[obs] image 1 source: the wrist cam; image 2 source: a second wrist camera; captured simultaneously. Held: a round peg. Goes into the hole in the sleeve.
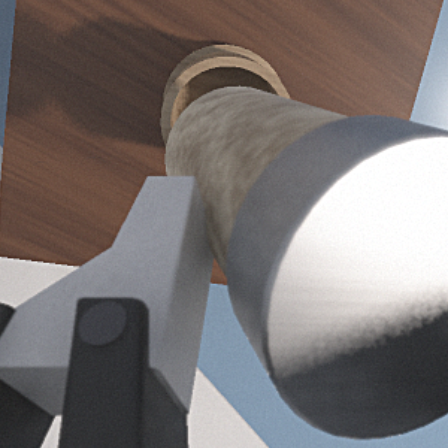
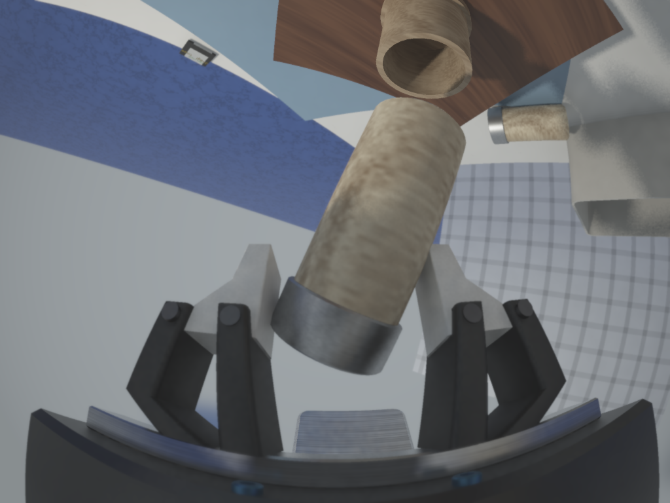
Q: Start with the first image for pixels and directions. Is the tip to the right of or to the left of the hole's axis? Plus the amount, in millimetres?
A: 0.1 mm right

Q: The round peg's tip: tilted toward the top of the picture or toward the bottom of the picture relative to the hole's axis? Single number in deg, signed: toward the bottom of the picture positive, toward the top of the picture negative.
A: 1

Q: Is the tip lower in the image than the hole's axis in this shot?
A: yes

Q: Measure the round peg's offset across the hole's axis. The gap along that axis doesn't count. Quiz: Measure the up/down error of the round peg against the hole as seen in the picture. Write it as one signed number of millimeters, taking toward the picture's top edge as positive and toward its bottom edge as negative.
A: -1.9 mm

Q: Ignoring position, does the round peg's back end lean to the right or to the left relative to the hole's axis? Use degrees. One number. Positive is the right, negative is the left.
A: 13
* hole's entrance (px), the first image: (229, 124)
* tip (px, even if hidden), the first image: (235, 156)
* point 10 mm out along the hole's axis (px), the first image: (231, 131)
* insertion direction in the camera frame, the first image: [-0.20, -0.30, 0.93]
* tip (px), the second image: (420, 127)
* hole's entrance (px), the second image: (424, 69)
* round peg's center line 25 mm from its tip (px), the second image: (392, 195)
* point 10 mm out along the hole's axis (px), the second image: (422, 88)
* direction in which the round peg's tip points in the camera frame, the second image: [0.41, -0.91, 0.06]
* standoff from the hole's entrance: 28.6 mm
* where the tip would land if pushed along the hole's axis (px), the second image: (425, 65)
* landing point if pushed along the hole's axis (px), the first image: (230, 132)
